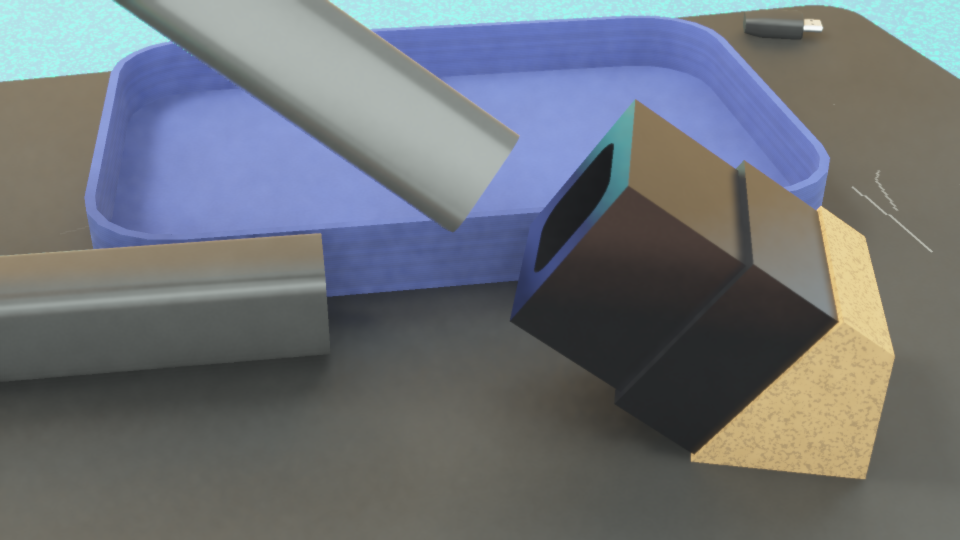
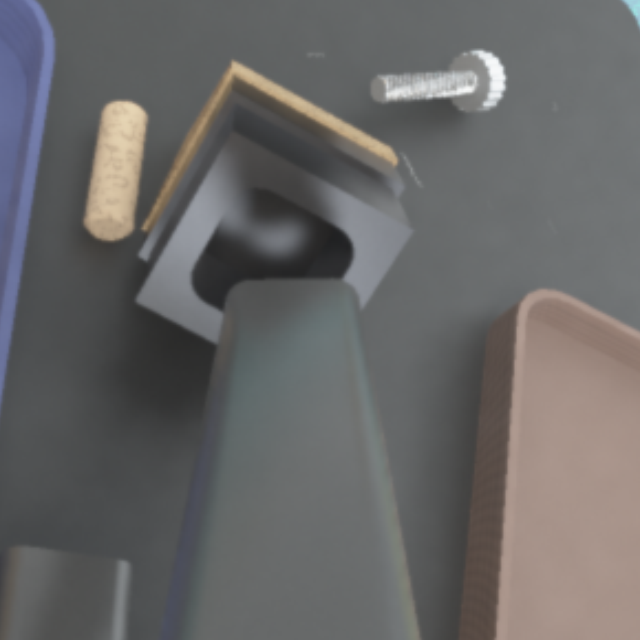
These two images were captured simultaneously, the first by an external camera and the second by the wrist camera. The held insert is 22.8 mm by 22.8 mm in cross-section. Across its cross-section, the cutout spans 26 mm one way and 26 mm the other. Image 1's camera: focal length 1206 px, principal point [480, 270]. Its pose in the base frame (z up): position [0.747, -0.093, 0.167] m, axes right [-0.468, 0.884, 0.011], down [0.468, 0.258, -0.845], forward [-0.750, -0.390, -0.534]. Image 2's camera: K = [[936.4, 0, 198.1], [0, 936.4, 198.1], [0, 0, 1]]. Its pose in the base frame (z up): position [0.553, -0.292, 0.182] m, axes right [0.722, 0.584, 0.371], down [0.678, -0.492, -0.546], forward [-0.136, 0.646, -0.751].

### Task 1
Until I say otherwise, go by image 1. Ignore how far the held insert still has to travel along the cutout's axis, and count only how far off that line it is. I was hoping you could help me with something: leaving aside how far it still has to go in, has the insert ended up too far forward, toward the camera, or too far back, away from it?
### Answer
forward
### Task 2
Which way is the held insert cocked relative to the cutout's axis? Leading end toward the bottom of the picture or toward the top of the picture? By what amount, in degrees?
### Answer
down, 1°
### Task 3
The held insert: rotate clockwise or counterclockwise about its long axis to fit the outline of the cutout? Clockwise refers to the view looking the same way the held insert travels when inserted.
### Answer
clockwise
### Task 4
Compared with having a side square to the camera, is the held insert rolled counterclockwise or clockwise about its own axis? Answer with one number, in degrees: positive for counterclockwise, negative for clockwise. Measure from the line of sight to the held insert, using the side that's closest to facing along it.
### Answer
4
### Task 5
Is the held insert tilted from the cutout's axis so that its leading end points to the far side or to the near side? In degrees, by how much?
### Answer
near side, 3°
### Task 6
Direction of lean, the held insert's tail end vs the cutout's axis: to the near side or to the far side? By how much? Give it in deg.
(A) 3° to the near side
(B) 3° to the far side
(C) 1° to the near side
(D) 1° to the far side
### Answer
B
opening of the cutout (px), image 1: [574, 207]
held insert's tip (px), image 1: [481, 183]
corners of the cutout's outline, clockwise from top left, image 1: [615, 133], [608, 193], [531, 283], [543, 219]
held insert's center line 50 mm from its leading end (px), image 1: [269, 36]
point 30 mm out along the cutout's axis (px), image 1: [452, 125]
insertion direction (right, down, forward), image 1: [0.82, 0.53, 0.19]
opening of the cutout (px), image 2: [271, 266]
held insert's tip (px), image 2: [293, 341]
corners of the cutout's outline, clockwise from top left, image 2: [245, 176], [366, 242], [296, 351], [179, 289]
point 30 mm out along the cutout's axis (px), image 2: [275, 332]
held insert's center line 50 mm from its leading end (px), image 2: [292, 509]
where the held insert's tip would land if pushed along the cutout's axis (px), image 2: [289, 298]
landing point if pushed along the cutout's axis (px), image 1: [560, 235]
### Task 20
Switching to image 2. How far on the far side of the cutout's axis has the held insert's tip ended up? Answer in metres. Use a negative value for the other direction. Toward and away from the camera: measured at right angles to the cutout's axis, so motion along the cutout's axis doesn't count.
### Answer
0.0068
